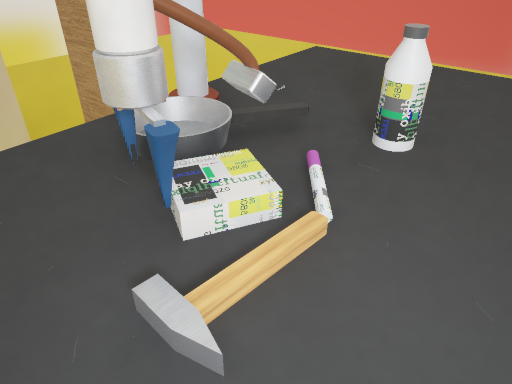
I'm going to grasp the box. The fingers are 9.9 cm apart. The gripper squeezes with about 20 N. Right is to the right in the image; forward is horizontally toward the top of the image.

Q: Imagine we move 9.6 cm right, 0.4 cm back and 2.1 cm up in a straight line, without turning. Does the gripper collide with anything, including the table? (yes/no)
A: yes
